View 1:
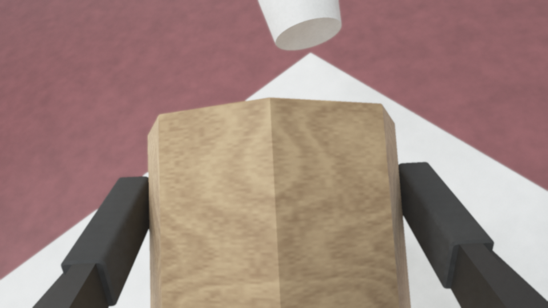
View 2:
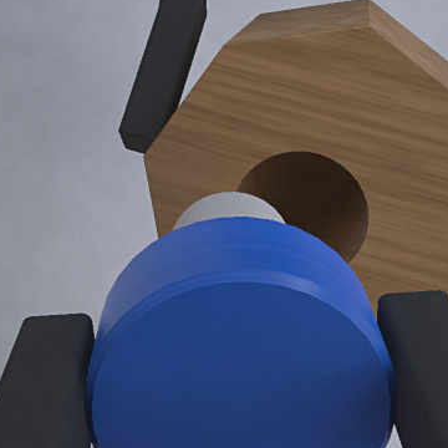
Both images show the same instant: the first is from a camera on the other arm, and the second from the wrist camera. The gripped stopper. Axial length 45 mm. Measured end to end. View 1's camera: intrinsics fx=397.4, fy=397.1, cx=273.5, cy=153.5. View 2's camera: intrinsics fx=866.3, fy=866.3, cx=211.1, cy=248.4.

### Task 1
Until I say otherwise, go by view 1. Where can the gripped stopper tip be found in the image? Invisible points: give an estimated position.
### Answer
[308, 35]
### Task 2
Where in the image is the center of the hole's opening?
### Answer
[279, 130]
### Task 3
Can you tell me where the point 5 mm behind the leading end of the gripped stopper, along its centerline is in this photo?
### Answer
[304, 18]
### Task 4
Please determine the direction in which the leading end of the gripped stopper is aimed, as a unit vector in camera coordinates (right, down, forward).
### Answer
[0.23, 0.96, -0.13]
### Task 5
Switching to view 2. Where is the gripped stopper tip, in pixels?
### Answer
[230, 248]
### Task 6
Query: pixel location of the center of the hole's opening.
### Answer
[299, 218]
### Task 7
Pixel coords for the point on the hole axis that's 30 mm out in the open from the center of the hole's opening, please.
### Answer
[285, 279]
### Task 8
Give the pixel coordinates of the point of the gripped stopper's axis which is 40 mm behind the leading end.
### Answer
[239, 390]
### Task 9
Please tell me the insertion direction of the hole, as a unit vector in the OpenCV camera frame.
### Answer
[0.16, -0.35, 0.92]
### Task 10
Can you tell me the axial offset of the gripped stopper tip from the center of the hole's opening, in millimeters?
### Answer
26.7 mm
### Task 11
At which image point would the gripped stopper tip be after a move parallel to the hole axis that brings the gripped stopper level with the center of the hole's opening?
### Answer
[250, 199]
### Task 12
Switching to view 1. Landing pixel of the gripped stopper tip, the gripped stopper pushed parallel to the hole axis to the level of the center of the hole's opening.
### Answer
[314, 127]
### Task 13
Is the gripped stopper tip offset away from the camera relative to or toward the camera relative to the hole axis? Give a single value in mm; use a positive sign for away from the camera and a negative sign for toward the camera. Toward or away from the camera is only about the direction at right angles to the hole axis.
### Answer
-0.4
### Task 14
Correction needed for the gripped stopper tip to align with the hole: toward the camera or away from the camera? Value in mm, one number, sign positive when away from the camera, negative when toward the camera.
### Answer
0.4
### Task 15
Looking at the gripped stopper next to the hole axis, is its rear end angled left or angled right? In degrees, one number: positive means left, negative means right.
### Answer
10
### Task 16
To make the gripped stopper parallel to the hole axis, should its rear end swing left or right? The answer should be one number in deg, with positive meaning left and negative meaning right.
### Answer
-10
